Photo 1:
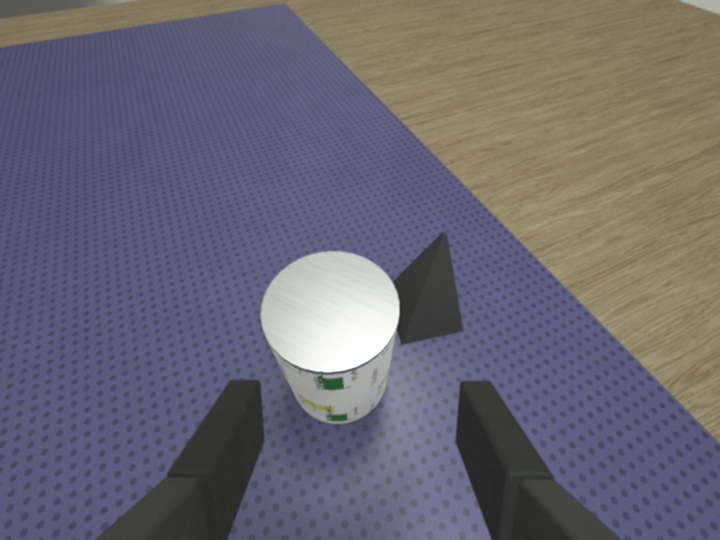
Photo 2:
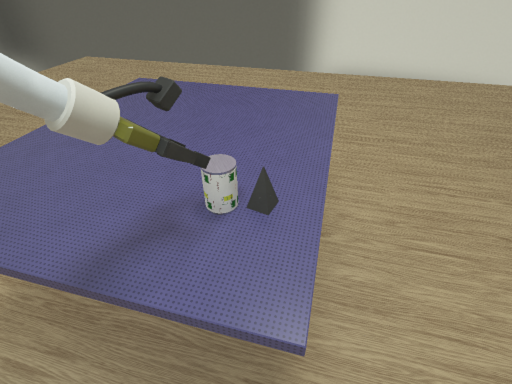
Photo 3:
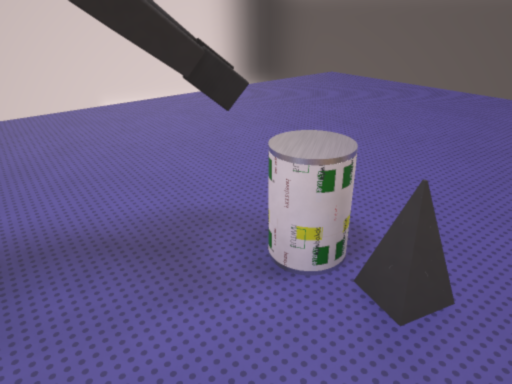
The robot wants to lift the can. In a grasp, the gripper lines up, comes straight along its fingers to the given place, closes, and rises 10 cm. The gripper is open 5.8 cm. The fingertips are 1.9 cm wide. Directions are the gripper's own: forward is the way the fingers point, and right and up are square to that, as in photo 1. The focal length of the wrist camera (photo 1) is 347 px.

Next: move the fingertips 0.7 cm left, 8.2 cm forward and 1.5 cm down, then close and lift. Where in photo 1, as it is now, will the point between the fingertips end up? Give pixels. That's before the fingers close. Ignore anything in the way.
[346, 340]

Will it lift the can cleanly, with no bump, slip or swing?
No.

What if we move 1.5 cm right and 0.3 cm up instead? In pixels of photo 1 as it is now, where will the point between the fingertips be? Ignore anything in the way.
[410, 402]

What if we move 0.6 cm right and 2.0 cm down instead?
[380, 466]

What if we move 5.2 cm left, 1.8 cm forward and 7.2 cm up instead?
[187, 162]
